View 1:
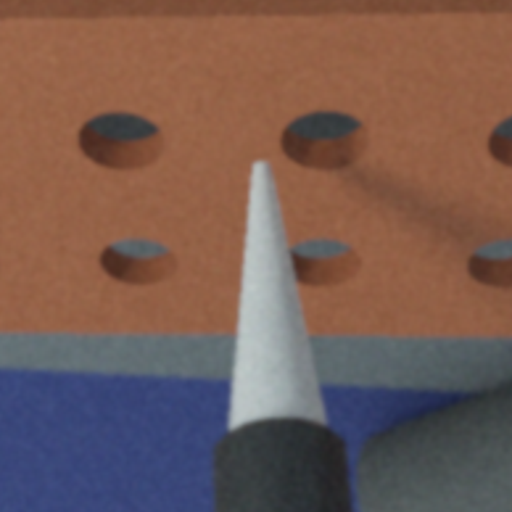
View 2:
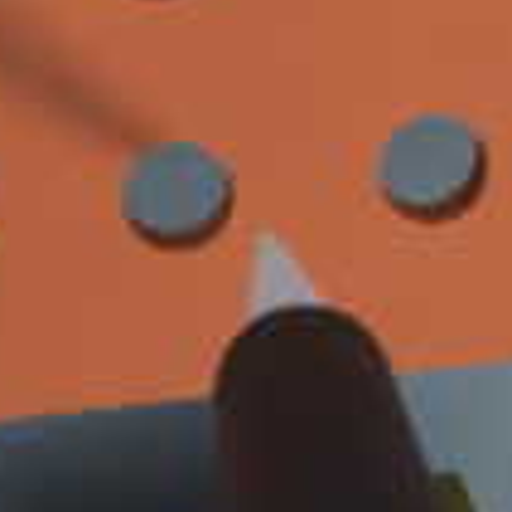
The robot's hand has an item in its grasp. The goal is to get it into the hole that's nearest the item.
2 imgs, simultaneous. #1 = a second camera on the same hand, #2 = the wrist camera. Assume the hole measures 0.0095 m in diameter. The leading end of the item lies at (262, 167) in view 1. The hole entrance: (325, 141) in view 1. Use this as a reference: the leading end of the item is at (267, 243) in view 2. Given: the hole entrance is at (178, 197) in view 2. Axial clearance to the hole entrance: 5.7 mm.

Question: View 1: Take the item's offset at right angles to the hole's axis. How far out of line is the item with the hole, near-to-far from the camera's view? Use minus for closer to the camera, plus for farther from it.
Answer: -2 mm

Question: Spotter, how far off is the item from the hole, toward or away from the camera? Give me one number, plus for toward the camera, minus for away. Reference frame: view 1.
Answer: +2 mm

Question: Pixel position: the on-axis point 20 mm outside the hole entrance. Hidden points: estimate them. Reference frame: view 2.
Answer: (203, 301)

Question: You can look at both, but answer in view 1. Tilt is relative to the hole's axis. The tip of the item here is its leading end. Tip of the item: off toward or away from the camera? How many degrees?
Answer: Toward, 5.4°

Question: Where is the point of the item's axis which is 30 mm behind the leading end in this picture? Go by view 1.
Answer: (278, 441)

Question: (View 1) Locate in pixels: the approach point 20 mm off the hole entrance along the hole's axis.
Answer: (330, 295)

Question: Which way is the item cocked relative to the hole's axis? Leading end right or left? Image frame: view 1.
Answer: Left

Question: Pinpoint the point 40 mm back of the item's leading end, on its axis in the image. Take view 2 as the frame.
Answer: (318, 455)

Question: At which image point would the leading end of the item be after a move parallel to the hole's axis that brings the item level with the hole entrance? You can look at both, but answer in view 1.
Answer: (262, 126)

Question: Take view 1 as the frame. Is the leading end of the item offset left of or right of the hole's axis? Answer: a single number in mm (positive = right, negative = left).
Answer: -7

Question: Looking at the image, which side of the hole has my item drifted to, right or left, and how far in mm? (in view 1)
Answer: Left, 7 mm

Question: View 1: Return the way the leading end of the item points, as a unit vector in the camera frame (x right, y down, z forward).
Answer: [-0.01, -0.81, 0.59]

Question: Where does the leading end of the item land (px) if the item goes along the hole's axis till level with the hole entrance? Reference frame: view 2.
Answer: (258, 215)

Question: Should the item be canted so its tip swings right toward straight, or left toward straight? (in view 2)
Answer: Left
